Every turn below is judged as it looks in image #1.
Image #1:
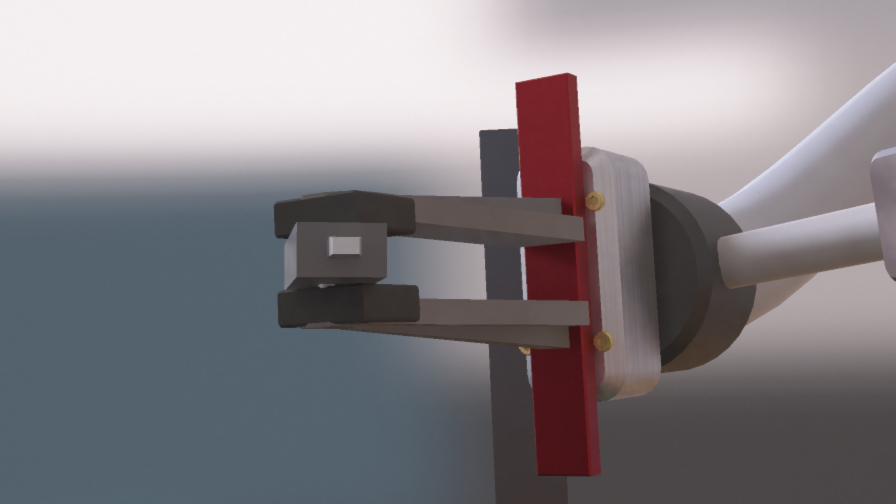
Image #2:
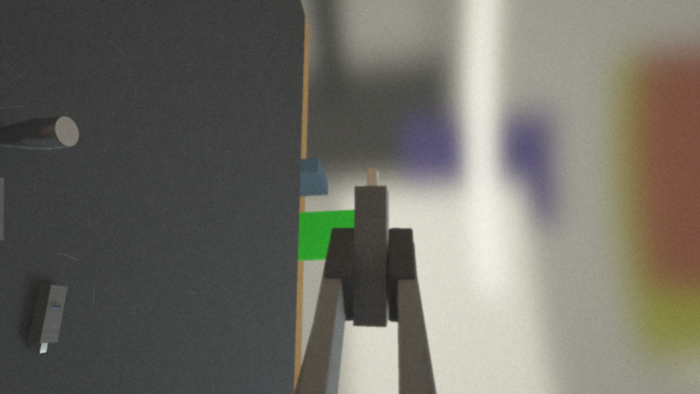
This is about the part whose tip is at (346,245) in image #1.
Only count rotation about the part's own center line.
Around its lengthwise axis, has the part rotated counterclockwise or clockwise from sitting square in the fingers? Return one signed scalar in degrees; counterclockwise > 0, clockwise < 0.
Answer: -3
